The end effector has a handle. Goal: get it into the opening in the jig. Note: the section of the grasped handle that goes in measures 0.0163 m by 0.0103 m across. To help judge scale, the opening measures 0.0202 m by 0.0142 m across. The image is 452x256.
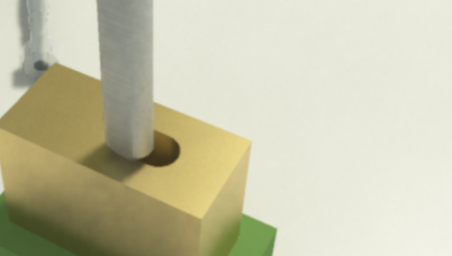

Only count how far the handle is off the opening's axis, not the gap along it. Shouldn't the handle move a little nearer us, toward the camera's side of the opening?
No
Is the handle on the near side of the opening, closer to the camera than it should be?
Yes
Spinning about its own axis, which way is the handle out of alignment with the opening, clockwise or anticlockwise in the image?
It's out clockwise.
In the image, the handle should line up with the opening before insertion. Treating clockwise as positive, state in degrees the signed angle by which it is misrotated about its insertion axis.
+3°
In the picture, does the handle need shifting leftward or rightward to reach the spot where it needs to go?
It needs shifting rightward.
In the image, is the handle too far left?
Yes
